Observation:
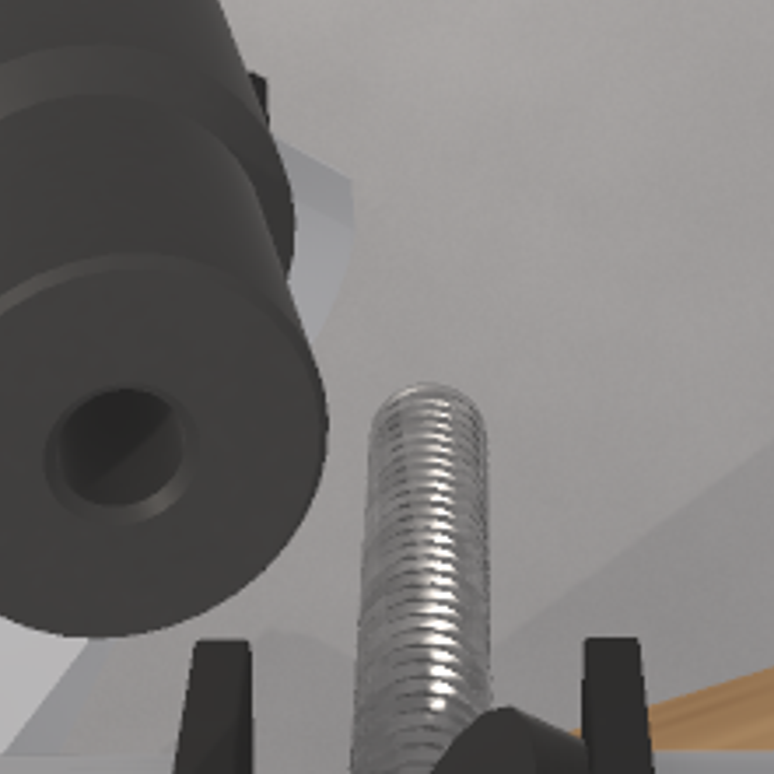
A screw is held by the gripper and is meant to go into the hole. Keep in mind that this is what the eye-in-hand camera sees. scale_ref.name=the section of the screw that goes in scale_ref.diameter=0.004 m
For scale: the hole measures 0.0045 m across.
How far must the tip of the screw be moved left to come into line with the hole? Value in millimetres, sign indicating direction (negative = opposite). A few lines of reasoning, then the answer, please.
Leading end at (428, 432), hole at (122, 454)
Gap along the axis ≈ 5.6 mm
Pushed straight in, it lands at (396, 356)
Its miss has a component of 291.0 px right
Scale that way ≈ 28.55 px/mm
Offset = 291.0 / 28.55 = 10.2 mm
Answer: 10.2
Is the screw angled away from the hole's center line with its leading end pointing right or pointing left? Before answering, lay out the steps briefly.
Leading end at (428, 432)
10 mm back along its center line: (424, 614)
If it were straight, that would be at (498, 597)
The difference has a component of 75.7 px left
At about 33.77 px/mm, that's 75.7 / 33.77 = 2.2 mm
Its back end leans asin(2.2 / 10) = 13° that way, so its leading end points right
Answer: right
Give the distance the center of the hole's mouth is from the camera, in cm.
9.0 cm
